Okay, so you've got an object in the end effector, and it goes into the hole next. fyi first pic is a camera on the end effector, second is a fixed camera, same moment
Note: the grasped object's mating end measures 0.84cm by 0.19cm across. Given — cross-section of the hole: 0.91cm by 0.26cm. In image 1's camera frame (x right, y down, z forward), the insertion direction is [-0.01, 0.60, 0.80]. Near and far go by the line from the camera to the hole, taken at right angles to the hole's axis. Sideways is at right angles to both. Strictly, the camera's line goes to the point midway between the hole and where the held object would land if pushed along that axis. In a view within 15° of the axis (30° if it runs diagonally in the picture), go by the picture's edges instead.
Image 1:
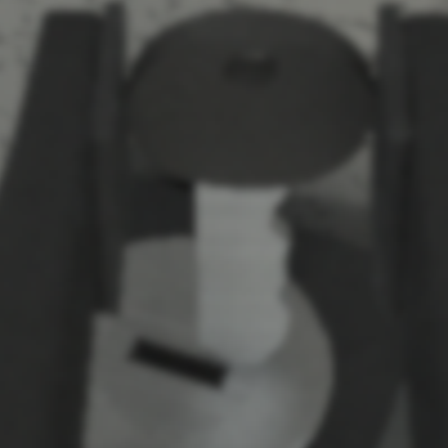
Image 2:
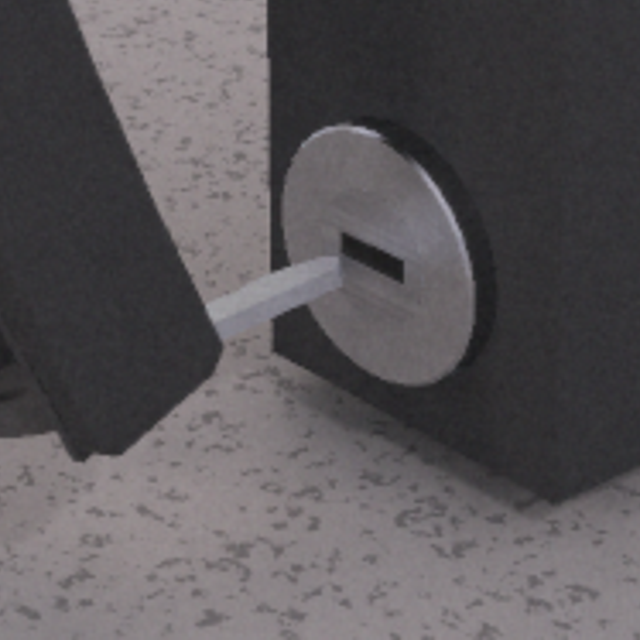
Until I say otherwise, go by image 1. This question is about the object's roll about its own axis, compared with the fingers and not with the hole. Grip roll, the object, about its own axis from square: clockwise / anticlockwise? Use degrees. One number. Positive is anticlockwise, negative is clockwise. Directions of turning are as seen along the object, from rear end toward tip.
0
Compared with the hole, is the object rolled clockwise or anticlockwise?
anticlockwise
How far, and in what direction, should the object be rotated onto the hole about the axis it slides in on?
20 degrees clockwise
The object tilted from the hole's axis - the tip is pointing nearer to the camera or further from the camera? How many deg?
2 deg nearer
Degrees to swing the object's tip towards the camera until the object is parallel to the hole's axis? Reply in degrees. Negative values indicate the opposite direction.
-2
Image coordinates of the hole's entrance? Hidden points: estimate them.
(178, 363)
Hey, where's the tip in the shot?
(247, 353)
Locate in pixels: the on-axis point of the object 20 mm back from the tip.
(249, 223)
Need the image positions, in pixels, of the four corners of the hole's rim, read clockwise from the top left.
(136, 335), (231, 367), (221, 391), (125, 359)
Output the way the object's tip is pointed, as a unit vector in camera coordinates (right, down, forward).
[0.00, 0.62, 0.78]
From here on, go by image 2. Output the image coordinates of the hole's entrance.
(372, 257)
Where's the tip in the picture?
(333, 266)
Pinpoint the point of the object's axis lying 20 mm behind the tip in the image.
(186, 332)
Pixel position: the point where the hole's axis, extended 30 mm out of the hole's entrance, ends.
(141, 349)
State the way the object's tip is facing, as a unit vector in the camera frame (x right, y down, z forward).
[0.83, -0.25, 0.50]
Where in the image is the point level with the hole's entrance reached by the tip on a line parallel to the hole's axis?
(334, 265)
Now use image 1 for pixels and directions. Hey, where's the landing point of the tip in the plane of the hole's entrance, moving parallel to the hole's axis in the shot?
(247, 354)
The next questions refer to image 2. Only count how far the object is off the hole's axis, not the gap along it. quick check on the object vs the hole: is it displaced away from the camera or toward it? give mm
away from the camera, 6 mm
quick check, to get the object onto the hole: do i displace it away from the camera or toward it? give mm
toward the camera, 6 mm
